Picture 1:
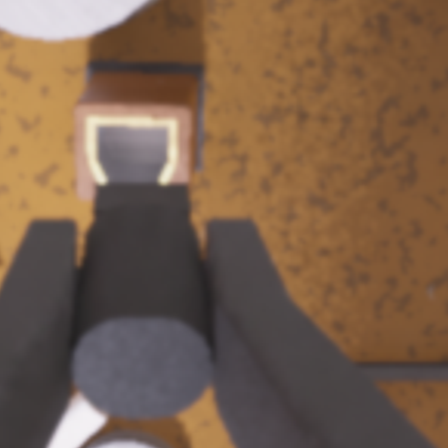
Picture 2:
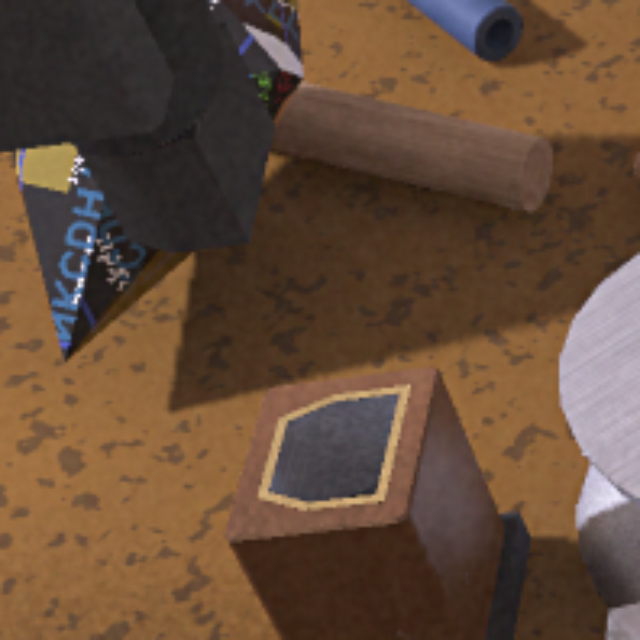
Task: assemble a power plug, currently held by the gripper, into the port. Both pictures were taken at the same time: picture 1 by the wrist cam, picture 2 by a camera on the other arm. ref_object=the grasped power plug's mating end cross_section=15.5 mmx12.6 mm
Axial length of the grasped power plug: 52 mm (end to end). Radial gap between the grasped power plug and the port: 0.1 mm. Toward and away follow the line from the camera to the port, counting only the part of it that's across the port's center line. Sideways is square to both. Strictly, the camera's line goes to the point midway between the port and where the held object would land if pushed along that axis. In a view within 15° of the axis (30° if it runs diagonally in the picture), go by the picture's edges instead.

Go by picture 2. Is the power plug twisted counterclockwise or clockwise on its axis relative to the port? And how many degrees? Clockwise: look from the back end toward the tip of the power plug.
0°

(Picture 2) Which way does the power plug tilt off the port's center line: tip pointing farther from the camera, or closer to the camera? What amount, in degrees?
6° farther

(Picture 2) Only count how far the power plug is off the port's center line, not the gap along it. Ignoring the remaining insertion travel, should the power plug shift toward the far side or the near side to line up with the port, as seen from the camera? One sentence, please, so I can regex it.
It should shift toward the far side.

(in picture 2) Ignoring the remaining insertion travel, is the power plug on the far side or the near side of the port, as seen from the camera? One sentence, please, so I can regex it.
It is on the near side.

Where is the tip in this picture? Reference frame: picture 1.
[141, 217]

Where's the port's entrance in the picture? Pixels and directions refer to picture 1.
[132, 154]

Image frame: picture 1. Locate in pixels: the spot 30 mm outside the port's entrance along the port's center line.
[112, 207]

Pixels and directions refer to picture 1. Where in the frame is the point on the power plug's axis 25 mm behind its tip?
[142, 278]

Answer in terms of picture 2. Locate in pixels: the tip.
[201, 193]

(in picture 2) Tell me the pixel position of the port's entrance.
[332, 450]

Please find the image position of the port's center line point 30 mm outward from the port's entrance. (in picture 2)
[230, 235]

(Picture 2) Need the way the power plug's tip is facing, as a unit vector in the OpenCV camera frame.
[0.23, 0.56, 0.80]

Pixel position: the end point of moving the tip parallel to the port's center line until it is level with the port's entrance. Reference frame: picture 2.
[342, 488]

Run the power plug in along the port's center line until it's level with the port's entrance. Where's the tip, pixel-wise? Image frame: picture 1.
[162, 145]
